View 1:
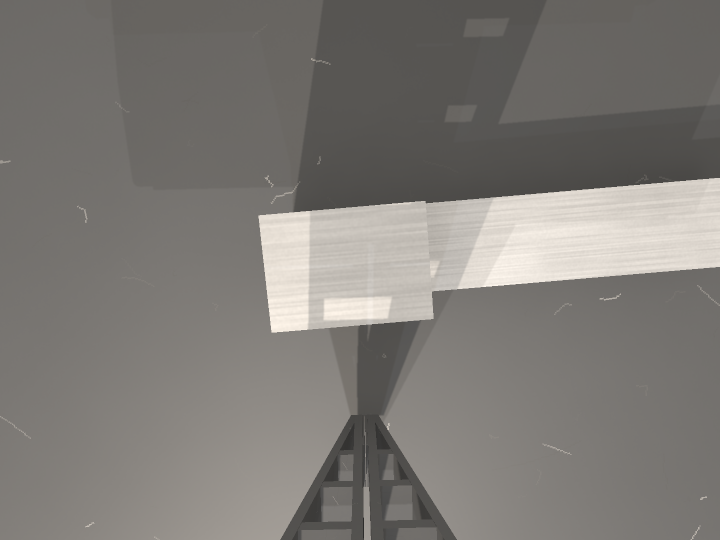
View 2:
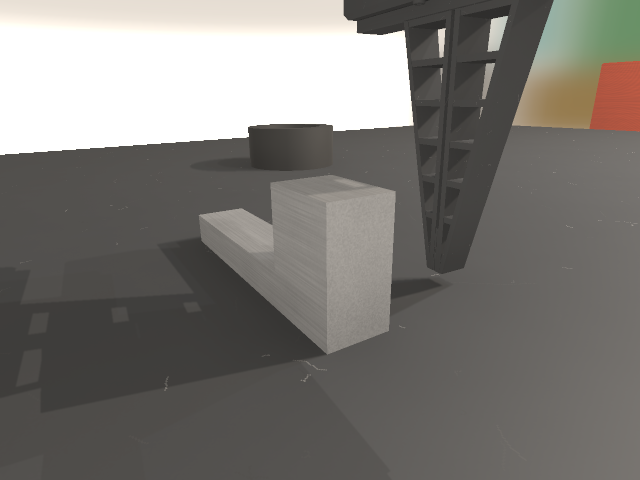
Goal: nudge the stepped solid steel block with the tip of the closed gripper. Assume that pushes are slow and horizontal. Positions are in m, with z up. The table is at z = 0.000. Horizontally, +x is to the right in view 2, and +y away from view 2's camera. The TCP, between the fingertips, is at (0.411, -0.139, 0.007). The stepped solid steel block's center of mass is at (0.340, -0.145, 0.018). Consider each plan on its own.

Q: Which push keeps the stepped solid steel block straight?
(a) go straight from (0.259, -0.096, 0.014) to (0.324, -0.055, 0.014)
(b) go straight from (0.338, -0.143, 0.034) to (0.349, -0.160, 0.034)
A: (b)

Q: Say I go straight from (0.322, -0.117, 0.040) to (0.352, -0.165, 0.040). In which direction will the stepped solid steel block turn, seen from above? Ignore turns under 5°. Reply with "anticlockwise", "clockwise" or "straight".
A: straight

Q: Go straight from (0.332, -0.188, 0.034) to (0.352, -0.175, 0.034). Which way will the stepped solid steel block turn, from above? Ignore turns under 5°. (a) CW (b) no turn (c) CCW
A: c

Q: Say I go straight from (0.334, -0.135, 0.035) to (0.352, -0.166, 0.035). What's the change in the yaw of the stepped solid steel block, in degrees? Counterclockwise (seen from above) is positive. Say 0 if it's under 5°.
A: 0

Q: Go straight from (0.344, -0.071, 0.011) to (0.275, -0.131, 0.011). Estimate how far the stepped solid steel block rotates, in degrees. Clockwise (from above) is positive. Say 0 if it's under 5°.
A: -45

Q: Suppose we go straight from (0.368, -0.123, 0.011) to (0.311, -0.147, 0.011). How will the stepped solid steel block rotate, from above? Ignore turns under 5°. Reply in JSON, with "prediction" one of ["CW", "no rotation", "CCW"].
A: {"prediction": "CCW"}

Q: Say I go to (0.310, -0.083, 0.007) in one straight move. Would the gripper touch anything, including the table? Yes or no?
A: Yes
